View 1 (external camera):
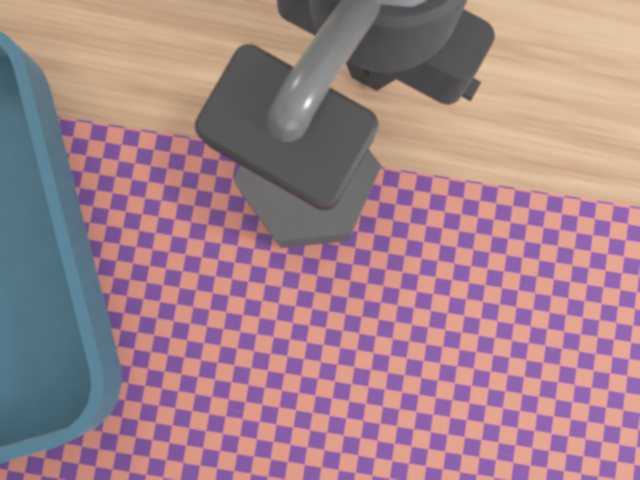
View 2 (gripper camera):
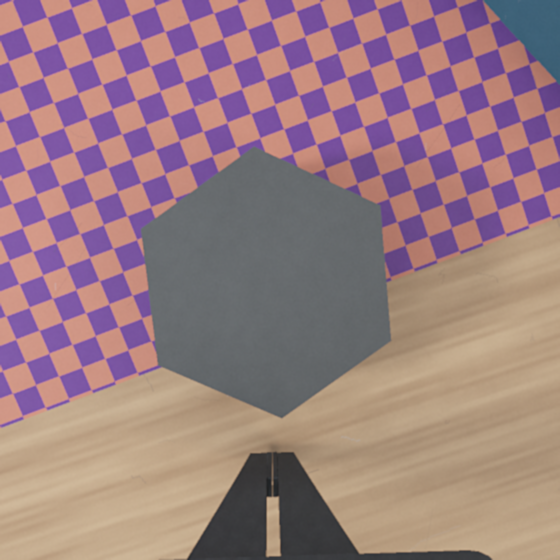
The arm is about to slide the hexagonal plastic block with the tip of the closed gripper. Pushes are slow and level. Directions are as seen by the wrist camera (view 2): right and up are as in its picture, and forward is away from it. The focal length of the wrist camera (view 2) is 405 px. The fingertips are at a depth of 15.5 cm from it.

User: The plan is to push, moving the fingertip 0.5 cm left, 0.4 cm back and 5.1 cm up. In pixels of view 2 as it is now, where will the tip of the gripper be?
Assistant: (259, 328)

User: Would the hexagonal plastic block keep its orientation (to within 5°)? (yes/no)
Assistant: yes
